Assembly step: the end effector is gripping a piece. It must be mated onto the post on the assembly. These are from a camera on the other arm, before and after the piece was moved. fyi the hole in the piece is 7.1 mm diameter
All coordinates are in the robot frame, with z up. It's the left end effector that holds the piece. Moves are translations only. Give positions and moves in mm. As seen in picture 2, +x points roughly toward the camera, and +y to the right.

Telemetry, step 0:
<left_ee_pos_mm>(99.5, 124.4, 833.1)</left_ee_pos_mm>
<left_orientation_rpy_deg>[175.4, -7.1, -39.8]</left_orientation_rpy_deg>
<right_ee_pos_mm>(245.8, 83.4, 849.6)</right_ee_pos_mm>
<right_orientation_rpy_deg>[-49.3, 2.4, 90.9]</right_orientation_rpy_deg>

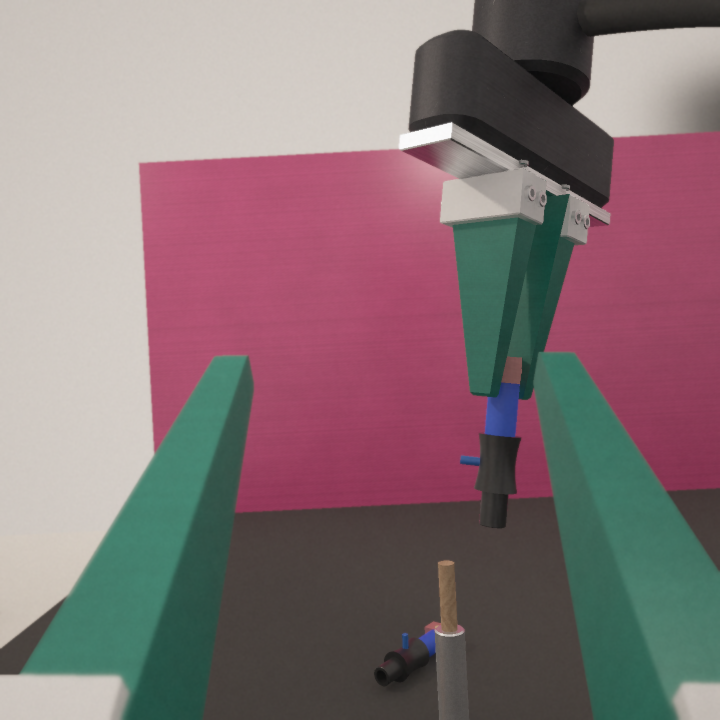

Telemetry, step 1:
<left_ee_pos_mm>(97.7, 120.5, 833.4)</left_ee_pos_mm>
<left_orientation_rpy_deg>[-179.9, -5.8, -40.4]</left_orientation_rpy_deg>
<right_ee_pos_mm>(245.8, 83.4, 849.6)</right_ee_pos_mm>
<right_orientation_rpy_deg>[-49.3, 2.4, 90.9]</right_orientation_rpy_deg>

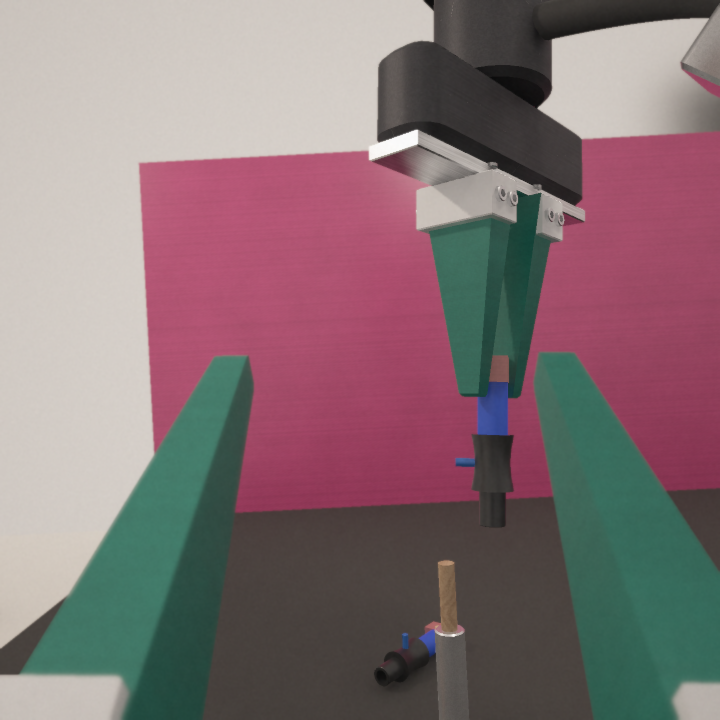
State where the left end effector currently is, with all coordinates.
(97.7, 120.5, 833.4)
